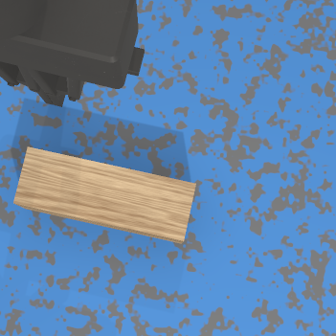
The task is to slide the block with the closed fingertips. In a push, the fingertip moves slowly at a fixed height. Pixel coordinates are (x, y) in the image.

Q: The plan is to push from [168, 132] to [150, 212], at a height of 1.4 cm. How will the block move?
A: It slides, and turns clockwise by about 25° (seen from above).
